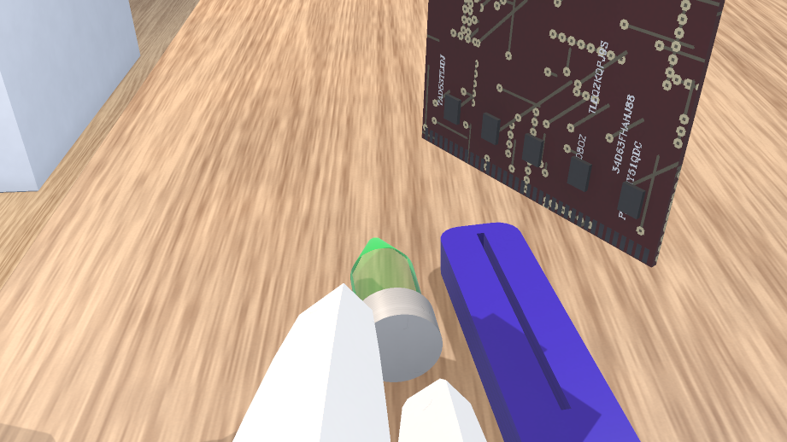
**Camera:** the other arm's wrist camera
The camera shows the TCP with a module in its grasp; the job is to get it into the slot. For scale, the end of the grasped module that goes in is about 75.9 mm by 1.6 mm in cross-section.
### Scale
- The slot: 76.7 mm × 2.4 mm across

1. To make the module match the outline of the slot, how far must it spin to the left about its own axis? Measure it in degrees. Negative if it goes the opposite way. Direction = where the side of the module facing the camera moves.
29

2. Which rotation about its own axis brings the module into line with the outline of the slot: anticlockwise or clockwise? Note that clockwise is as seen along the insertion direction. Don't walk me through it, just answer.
Clockwise

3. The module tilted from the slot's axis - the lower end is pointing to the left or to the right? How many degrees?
3° left

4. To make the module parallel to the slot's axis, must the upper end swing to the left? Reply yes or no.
Yes

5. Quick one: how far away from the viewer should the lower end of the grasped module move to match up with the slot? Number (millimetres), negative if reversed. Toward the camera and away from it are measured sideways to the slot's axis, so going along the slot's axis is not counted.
-0.1

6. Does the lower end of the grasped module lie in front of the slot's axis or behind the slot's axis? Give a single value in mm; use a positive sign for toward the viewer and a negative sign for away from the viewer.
-0.1

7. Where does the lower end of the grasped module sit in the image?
[523, 193]

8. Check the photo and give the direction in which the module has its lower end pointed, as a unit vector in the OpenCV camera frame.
[-0.02, 0.83, 0.55]

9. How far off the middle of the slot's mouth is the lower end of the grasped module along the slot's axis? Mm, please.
35.4 mm

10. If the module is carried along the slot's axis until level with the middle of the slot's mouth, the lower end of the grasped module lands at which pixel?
[516, 307]
